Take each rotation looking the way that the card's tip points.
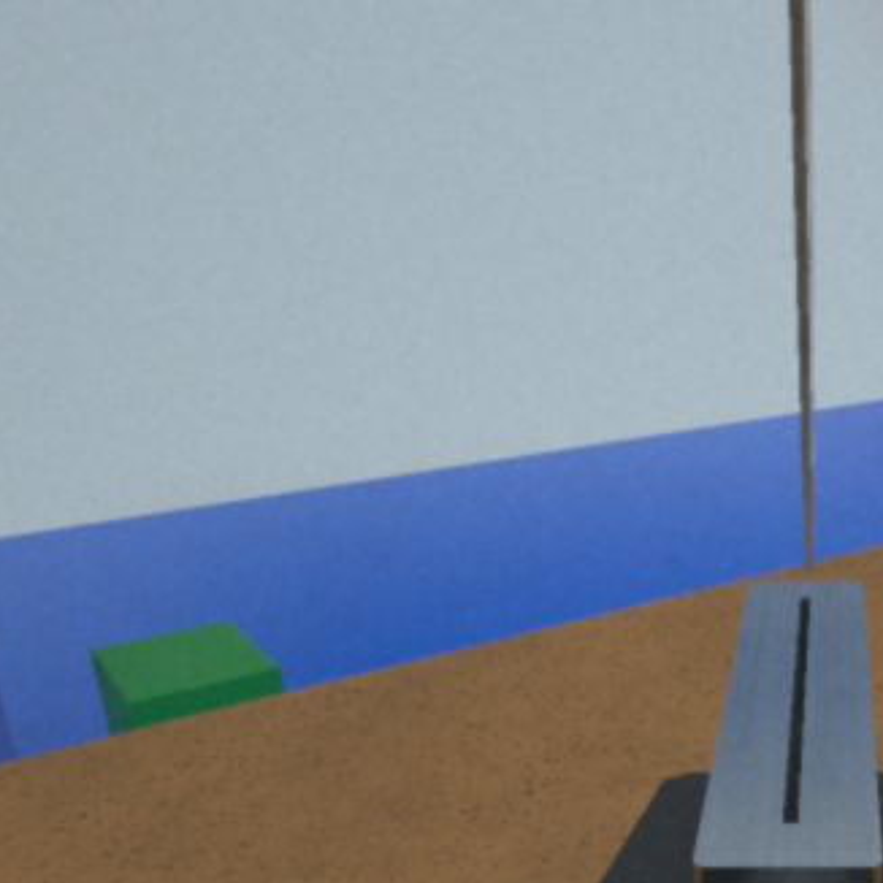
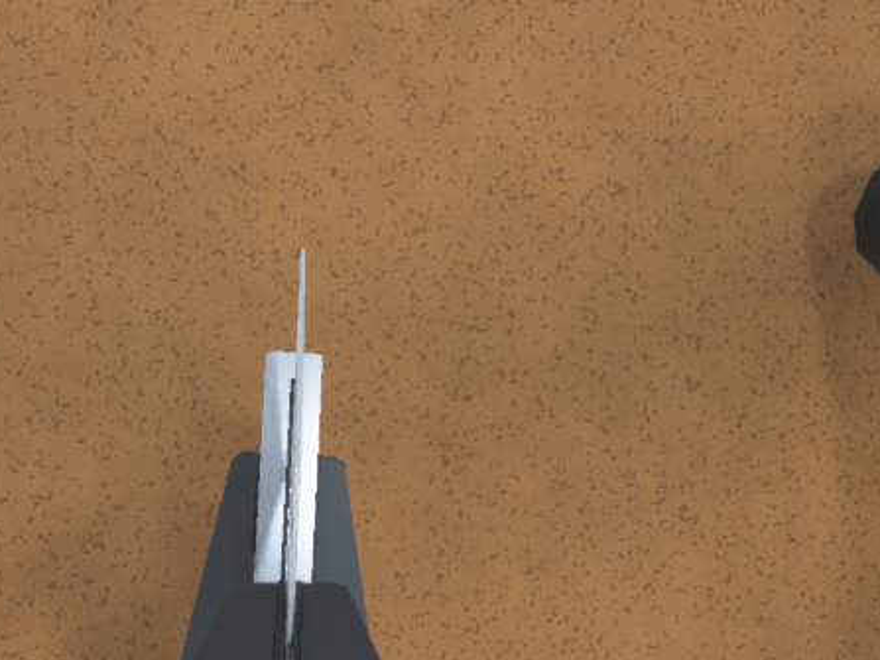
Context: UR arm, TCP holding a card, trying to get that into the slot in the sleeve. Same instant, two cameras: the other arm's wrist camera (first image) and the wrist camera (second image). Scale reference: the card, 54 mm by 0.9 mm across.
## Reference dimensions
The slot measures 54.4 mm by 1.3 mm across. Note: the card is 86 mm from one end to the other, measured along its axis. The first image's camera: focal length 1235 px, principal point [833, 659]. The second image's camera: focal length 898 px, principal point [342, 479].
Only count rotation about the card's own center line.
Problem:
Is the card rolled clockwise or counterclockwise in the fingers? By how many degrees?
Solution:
clockwise, 3°

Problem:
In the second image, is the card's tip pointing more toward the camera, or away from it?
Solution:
away

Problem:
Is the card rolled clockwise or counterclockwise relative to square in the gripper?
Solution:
clockwise
